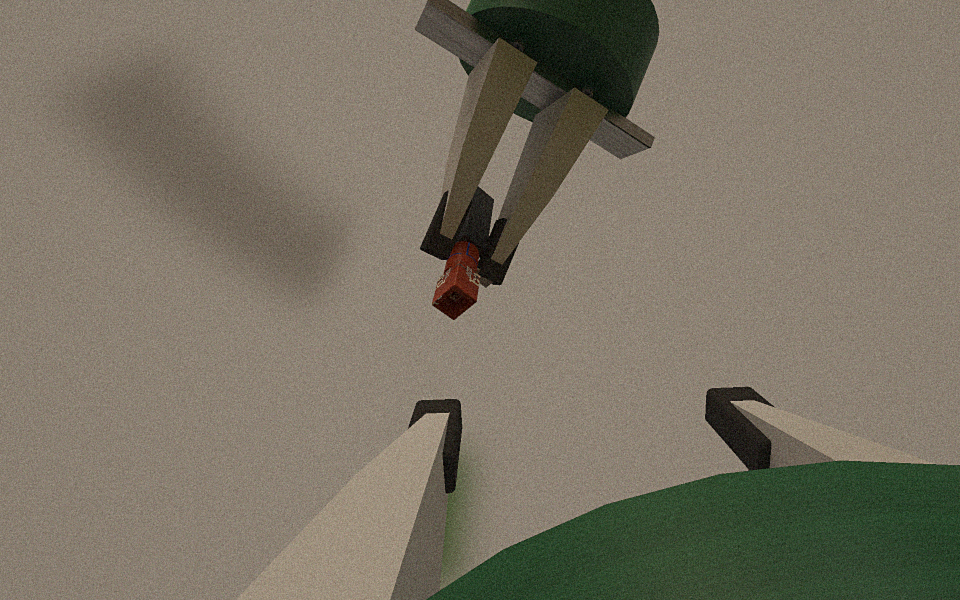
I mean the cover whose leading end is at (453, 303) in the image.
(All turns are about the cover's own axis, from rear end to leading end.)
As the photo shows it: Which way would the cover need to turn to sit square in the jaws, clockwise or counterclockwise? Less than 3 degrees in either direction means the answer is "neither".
counterclockwise
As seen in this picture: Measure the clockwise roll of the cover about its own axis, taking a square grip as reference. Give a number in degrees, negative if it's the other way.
11
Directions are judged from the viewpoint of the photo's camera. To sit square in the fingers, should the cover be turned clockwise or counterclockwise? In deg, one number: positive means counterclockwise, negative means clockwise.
11
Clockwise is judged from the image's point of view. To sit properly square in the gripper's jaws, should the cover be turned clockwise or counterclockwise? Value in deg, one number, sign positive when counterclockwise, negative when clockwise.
11
